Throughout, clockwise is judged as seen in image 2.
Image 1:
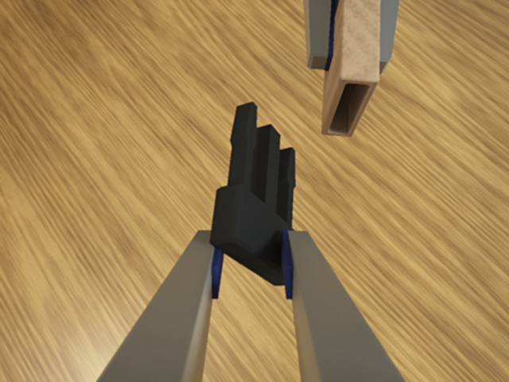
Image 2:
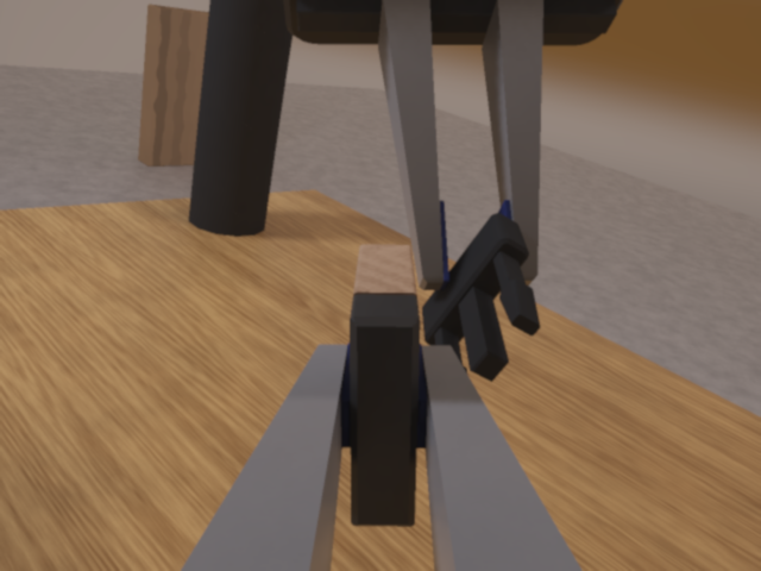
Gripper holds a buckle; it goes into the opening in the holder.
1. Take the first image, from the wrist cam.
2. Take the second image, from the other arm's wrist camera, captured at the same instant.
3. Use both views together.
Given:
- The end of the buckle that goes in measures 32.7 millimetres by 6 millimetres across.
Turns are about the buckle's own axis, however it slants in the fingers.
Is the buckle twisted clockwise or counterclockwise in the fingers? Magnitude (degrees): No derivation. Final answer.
clockwise, 30°
